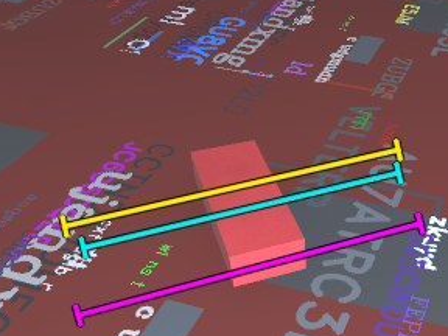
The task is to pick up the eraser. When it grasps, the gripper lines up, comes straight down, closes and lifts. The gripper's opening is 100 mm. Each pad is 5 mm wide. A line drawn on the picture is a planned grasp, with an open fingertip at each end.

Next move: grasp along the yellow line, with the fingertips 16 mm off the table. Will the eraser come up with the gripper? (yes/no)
no
